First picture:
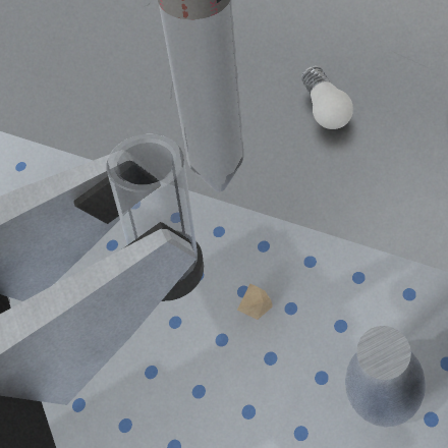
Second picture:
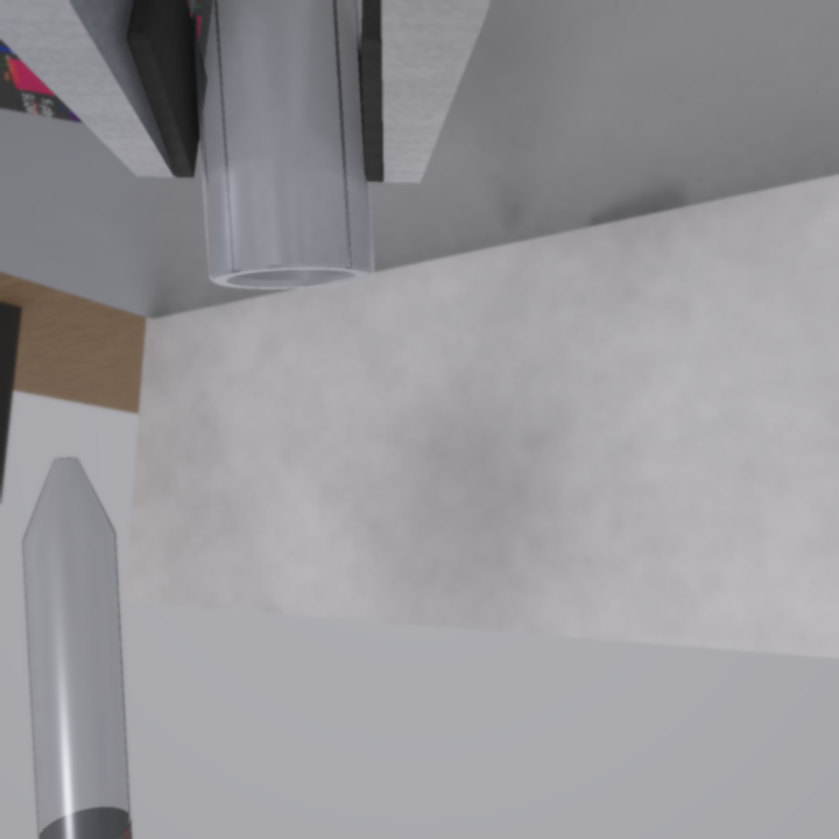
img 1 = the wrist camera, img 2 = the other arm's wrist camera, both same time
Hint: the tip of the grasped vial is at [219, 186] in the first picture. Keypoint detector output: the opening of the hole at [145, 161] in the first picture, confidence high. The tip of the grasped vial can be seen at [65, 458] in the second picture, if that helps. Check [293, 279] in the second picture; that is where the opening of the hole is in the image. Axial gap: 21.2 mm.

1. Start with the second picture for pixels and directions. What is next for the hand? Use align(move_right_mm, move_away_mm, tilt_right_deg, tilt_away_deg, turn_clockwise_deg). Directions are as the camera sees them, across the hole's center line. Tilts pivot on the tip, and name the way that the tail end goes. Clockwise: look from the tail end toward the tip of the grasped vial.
align(29.5, -15.8, 1, 2, 0)
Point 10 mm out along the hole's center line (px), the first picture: [139, 135]
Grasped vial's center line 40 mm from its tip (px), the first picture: [201, 44]
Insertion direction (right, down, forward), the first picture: [-0.03, 0.65, 0.76]
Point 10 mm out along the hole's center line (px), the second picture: [298, 360]
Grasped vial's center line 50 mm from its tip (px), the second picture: [85, 828]
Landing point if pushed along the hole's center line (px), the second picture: [53, 298]
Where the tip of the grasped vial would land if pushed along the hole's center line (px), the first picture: [224, 241]
